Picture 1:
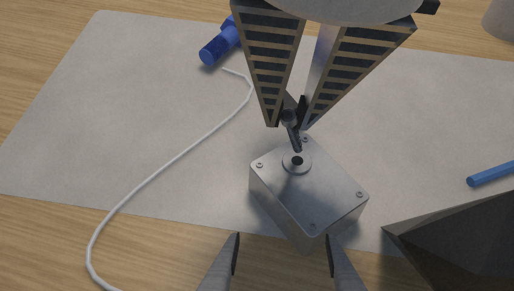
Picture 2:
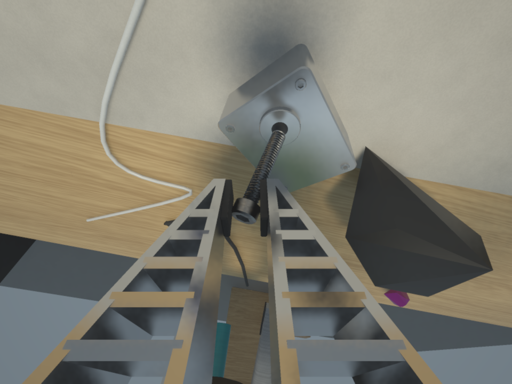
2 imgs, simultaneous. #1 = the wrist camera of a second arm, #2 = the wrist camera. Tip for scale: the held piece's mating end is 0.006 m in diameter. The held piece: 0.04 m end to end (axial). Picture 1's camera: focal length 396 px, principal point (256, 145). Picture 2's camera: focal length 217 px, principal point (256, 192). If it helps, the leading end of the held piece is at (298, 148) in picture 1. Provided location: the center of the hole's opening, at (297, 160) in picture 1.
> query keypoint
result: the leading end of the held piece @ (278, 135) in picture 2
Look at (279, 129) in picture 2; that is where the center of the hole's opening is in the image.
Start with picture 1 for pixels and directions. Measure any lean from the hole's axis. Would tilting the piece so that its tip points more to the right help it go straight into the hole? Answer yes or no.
no

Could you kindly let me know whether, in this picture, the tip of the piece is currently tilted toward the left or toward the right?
The tip is tilted toward the right.

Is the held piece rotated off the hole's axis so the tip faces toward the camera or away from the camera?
away

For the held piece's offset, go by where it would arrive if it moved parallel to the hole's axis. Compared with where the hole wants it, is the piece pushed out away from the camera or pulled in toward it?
Pushed out
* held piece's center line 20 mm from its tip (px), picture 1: (293, 133)
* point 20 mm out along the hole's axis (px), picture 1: (301, 140)
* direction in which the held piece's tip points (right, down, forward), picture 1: [0.22, 0.44, 0.87]
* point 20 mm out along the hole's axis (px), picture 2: (278, 158)
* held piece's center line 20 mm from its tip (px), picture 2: (262, 172)
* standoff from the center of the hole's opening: 8.3 mm
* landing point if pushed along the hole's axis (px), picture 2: (279, 124)
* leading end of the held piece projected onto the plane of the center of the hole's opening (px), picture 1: (296, 157)

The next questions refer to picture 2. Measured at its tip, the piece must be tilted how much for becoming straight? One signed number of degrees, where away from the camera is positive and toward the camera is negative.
+11°
